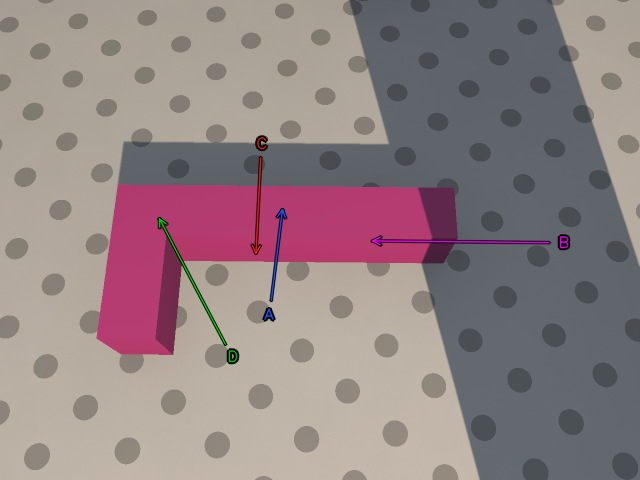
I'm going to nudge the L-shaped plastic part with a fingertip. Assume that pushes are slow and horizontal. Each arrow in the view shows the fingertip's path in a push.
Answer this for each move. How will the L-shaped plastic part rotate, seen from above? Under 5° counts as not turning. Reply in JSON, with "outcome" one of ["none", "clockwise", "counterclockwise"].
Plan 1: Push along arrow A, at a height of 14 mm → {"outcome": "counterclockwise"}
